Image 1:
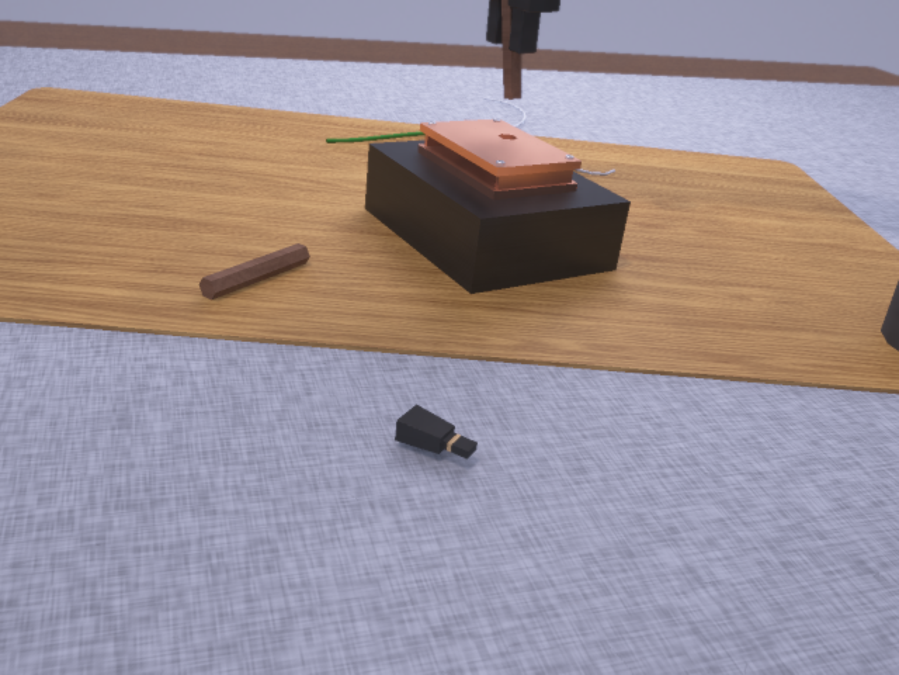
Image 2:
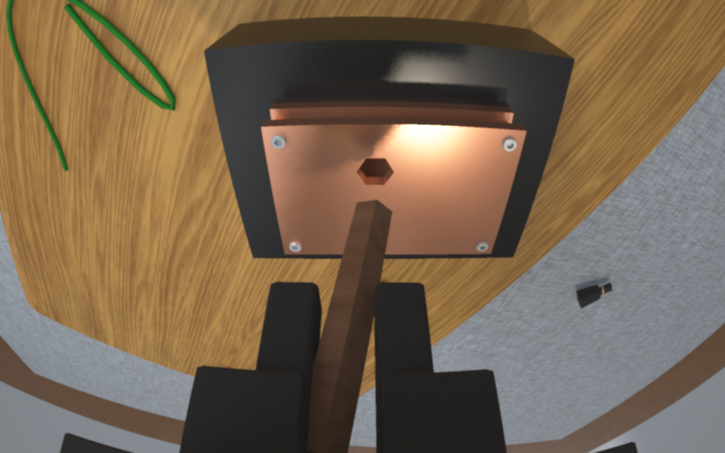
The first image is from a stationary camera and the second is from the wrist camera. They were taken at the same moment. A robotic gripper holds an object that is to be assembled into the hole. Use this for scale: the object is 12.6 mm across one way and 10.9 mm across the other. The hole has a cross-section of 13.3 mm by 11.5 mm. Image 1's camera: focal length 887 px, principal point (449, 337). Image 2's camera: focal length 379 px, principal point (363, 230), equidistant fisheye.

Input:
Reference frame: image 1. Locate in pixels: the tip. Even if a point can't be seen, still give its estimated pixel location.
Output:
(512, 98)
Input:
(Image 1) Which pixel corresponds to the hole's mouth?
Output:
(507, 136)
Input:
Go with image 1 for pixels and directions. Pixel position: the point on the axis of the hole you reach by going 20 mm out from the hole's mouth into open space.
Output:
(512, 105)
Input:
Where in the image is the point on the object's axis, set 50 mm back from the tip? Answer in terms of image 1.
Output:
(511, 12)
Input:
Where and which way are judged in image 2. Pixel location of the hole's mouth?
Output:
(375, 172)
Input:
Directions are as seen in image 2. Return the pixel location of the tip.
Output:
(372, 214)
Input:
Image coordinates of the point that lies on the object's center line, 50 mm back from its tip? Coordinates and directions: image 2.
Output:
(338, 368)
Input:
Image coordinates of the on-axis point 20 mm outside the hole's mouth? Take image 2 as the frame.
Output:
(376, 207)
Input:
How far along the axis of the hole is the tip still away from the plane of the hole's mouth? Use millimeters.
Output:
24 mm
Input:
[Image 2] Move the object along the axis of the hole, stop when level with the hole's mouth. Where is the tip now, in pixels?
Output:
(371, 170)
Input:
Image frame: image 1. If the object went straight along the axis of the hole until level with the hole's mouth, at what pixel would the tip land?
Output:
(507, 136)
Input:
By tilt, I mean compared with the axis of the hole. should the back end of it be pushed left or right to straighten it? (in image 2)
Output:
right
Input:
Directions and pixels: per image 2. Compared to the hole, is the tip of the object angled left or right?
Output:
Right.
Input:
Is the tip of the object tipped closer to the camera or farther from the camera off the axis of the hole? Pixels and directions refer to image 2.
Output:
Closer
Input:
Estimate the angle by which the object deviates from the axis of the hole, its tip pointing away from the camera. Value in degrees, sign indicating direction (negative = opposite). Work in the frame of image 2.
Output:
-4
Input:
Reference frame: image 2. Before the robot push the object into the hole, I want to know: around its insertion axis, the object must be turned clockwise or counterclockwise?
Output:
Clockwise
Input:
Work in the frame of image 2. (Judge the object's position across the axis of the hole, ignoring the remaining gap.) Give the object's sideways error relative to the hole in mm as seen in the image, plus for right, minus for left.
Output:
-1 mm
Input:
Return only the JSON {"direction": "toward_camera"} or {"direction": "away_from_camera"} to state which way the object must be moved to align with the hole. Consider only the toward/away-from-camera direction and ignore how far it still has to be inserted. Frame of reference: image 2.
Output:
{"direction": "away_from_camera"}
